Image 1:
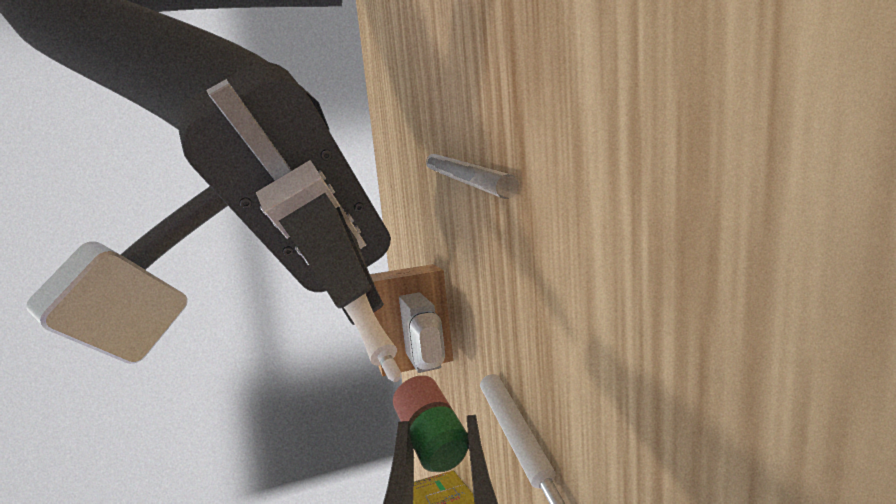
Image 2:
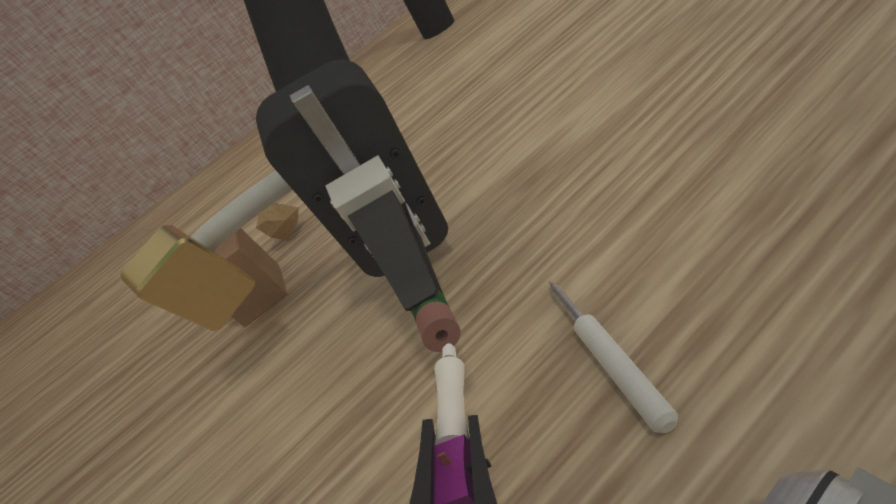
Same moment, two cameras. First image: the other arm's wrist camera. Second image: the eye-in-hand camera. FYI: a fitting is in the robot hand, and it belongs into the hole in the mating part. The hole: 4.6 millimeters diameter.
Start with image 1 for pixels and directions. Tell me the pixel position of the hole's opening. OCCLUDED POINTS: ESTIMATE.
[415, 395]

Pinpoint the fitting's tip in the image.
[396, 379]

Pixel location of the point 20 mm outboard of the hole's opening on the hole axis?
[394, 356]

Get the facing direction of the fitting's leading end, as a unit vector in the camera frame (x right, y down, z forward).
[0.48, 0.57, -0.67]

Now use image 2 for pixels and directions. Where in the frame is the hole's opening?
[441, 335]

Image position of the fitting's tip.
[448, 346]

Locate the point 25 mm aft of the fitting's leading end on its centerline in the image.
[450, 402]

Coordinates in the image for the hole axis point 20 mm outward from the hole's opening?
[457, 371]

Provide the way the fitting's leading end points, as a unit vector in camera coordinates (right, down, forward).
[-0.02, -0.46, 0.89]

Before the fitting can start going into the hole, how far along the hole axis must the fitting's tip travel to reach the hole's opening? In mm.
10 mm

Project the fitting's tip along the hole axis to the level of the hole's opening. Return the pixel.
[441, 329]

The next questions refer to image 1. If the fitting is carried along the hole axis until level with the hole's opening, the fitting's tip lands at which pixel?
[408, 401]

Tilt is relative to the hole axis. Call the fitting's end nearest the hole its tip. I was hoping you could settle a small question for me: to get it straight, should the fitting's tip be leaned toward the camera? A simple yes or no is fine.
Yes

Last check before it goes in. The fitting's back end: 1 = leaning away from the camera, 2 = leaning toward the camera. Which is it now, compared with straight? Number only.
2
